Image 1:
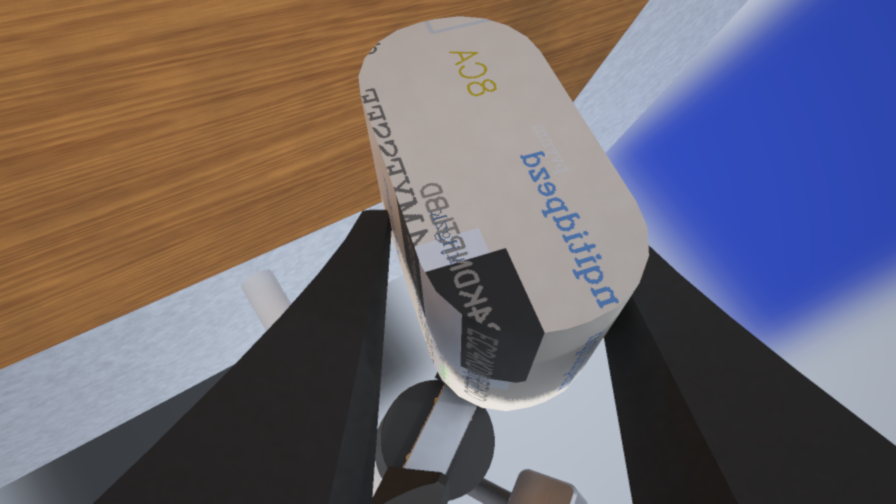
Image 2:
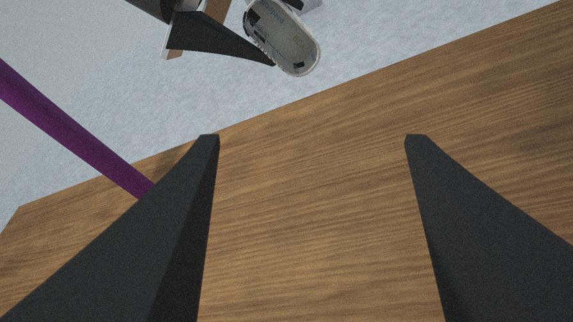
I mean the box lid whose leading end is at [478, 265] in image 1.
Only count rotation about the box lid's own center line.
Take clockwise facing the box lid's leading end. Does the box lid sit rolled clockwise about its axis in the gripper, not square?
yes
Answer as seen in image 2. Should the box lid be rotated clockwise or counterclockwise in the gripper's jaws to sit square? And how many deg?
counterclockwise, 18.5°
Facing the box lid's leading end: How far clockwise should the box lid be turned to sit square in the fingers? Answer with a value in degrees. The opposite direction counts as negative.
-18.5
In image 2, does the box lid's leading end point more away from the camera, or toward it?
toward
